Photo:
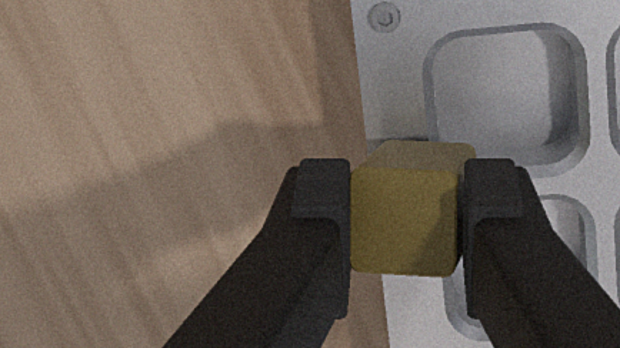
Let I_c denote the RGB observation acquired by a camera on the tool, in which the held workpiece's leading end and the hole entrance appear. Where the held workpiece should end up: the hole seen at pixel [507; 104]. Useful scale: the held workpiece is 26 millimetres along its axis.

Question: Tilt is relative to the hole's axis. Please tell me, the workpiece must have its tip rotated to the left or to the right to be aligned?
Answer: To the left.

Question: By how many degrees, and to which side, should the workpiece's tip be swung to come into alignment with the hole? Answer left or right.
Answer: 7.8 degrees, left

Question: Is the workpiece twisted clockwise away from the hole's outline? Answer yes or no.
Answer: Yes

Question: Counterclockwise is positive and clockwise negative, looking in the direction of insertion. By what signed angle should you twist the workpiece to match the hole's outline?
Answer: +5.6°

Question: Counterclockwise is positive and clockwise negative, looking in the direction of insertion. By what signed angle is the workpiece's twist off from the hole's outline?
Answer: -5.6°

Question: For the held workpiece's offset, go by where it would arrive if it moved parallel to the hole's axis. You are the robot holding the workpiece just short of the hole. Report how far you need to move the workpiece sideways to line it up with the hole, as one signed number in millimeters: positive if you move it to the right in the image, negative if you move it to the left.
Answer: +15.2 mm

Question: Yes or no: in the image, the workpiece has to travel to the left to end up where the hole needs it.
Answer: No

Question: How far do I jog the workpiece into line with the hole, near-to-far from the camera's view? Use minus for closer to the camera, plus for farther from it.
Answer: -12.0 mm

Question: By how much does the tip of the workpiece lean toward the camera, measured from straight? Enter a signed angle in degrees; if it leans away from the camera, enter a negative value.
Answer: -11.3°
